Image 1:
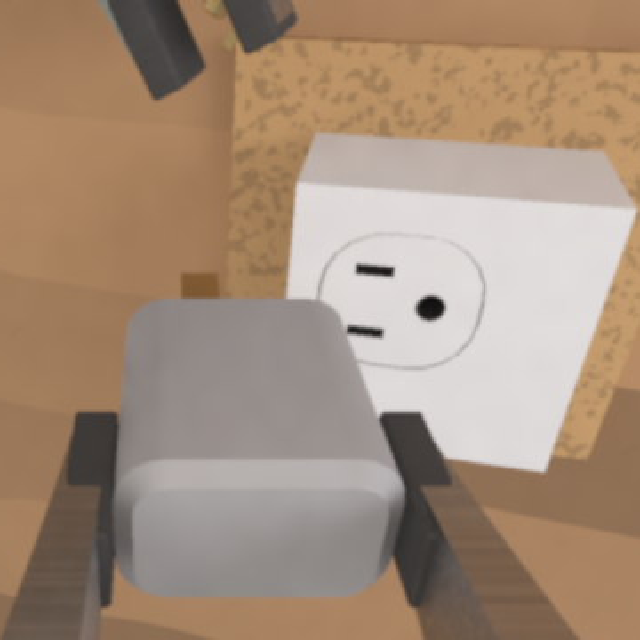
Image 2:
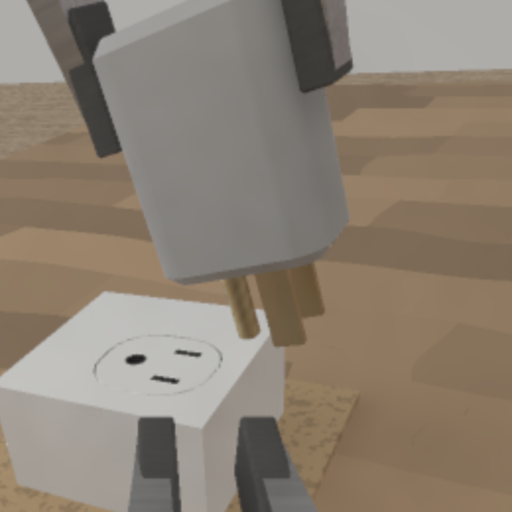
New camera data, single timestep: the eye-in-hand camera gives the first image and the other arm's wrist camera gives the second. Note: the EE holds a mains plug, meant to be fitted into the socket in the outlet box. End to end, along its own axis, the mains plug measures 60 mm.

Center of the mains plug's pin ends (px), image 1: [226, 308]
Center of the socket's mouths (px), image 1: [397, 304]
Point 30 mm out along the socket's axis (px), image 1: [392, 391]
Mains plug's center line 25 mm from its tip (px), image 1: [236, 383]
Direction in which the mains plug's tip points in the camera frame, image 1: [0.00, -0.59, 0.81]
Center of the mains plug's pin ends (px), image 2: [276, 332]
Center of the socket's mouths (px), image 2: [157, 362]
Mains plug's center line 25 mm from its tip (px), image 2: [245, 213]
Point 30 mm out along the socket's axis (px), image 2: [144, 240]
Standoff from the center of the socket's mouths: 13.4 mm
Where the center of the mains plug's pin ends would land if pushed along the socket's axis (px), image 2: [275, 388]
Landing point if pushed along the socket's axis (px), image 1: [240, 276]
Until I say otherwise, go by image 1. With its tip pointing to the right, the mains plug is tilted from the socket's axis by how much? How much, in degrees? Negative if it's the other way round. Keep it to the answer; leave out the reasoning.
-15
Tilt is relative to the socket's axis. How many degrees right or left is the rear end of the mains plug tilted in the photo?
15° right.
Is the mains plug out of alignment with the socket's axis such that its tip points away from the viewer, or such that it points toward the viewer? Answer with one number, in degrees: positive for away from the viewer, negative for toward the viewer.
2
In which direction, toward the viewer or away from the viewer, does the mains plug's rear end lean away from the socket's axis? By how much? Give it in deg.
2° toward
